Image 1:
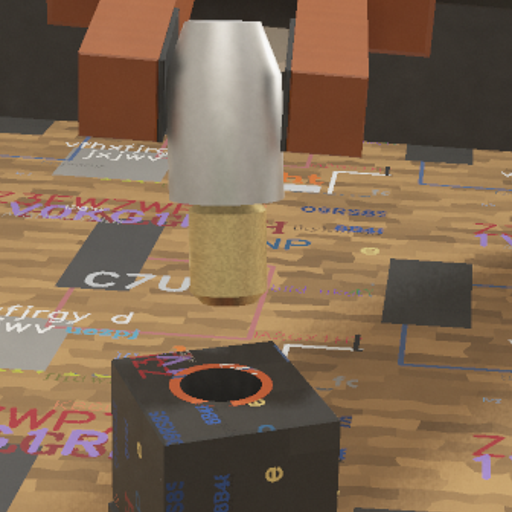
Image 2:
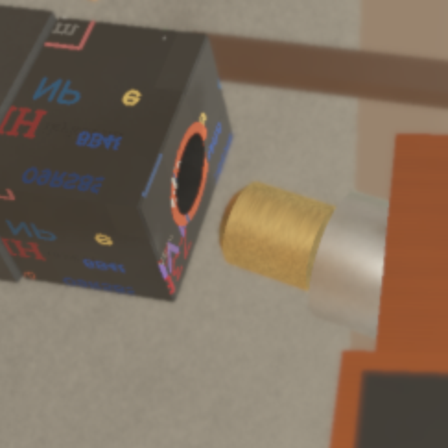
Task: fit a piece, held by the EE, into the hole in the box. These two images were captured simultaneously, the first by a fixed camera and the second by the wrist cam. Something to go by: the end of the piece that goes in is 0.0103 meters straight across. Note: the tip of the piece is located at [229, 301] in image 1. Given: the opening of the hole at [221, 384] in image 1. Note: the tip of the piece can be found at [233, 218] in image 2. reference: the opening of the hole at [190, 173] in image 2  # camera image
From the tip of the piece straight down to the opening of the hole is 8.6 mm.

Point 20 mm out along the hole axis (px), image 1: [223, 241]
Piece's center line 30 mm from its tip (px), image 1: [224, 77]
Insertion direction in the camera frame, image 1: [-0.08, 0.93, 0.35]
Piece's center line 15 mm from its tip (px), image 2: [344, 255]
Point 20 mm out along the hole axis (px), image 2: [339, 193]
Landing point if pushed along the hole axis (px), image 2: [166, 209]
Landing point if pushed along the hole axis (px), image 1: [228, 359]

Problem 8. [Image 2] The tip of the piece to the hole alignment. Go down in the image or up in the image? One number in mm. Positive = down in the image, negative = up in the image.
-4.8

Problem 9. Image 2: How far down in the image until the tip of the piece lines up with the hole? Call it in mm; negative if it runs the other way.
-4.8

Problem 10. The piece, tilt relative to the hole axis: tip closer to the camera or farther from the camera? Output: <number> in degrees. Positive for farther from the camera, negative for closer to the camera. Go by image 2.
7

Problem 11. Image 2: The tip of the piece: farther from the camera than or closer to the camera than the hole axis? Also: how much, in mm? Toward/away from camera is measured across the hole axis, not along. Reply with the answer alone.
Closer, 6.5 mm

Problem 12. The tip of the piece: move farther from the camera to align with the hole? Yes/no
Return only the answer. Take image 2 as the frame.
Yes

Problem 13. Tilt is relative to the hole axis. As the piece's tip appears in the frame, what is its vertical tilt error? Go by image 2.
Tip tilted up

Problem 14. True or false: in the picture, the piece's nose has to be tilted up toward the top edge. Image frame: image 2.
False
